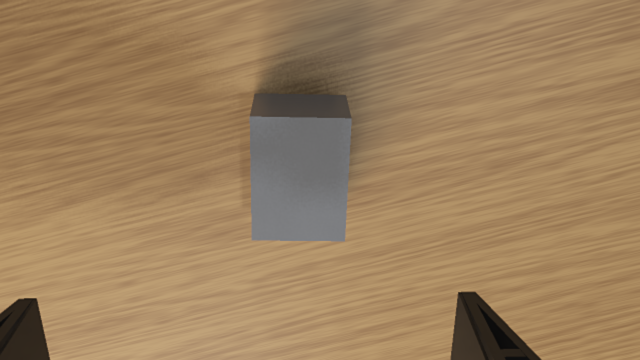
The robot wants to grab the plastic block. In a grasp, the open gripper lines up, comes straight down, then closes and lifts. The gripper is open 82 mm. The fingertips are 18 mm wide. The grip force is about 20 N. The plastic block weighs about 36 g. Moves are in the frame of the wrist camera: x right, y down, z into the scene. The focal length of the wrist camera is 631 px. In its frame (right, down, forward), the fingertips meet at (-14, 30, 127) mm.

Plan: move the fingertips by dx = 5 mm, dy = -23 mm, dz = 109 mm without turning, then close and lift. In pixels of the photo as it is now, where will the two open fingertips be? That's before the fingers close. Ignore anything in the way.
(187, 200) and (406, 198)

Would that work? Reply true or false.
true
